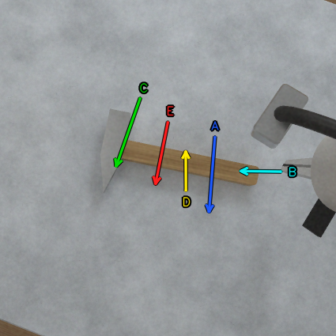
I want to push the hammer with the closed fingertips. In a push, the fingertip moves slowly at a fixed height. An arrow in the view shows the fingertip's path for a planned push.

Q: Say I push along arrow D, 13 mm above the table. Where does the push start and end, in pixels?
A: From (185, 190) to (185, 151)

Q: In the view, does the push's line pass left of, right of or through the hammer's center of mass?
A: Right of it

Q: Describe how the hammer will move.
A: It slides, and turns counterclockwise by about 20° (seen from above).
